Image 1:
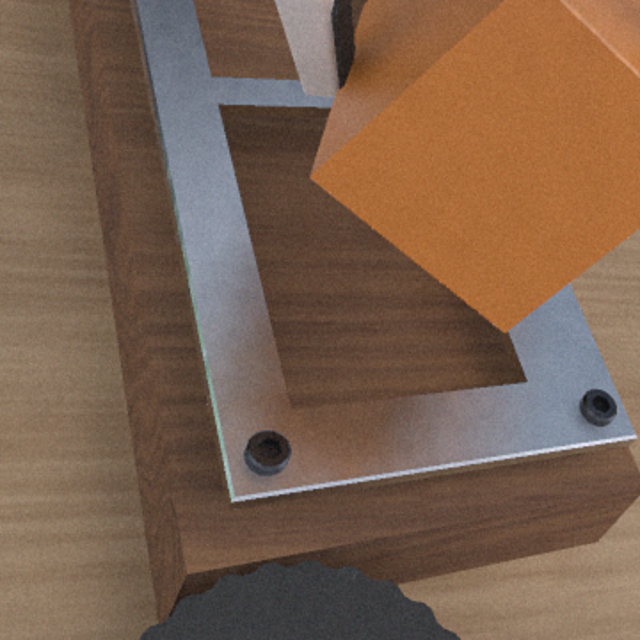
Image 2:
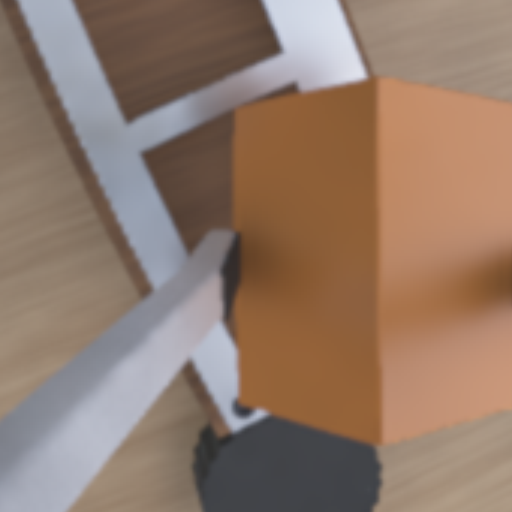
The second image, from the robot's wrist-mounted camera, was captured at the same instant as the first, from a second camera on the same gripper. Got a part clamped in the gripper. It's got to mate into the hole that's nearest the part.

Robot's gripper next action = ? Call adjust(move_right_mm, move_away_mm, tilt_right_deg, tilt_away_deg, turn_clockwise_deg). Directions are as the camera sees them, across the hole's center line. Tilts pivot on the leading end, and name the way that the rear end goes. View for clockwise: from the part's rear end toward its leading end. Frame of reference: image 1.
adjust(-2.6, -1.1, -21, -16, -29)
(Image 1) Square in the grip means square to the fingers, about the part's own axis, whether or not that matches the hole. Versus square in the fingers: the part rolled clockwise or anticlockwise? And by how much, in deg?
anticlockwise, 2.3°
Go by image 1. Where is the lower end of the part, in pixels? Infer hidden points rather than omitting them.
(425, 153)
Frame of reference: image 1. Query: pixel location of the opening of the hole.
(367, 238)
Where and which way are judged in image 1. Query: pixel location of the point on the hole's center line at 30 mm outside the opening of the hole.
(427, 109)
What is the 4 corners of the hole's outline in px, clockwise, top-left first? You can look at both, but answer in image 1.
(217, 104), (423, 110), (528, 382), (291, 410)
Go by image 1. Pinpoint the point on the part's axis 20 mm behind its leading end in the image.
(521, 69)
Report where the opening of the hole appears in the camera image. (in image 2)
(270, 233)
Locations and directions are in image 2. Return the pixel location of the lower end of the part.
(306, 254)
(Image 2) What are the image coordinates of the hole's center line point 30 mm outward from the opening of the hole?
(304, 270)
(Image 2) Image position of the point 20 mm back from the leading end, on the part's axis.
(375, 256)
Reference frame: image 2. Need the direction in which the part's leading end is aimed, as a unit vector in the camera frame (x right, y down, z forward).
[-0.70, -0.02, 0.71]
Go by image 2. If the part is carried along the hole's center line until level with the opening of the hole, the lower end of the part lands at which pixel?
(282, 230)
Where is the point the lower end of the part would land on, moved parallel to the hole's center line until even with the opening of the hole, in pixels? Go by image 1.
(383, 239)
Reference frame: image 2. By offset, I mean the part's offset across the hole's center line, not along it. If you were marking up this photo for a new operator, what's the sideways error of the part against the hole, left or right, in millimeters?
Right, 2.7 mm
